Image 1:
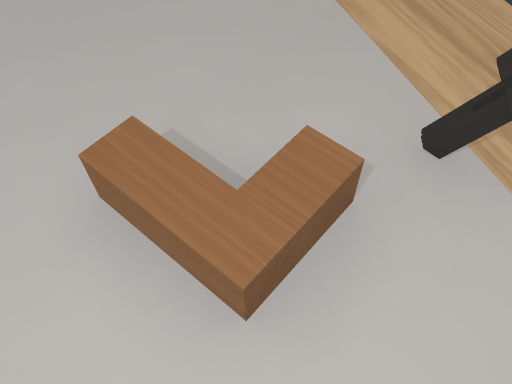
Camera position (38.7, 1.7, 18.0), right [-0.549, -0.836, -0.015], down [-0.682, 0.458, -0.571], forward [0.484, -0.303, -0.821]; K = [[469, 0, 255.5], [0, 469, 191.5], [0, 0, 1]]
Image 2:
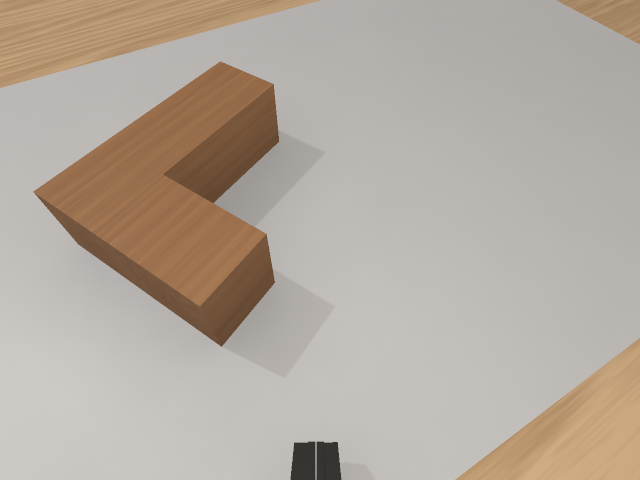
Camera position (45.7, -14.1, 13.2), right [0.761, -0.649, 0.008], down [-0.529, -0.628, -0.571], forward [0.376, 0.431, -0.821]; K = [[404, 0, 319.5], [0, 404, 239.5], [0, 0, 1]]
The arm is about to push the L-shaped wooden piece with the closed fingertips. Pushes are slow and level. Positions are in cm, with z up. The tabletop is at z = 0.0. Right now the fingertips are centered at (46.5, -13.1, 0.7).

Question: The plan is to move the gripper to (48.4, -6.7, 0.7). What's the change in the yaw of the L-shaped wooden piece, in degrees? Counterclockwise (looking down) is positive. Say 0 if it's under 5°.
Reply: 0

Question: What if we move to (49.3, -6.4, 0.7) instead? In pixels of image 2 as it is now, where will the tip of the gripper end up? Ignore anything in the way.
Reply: (255, 250)

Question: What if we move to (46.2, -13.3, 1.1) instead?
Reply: (311, 474)
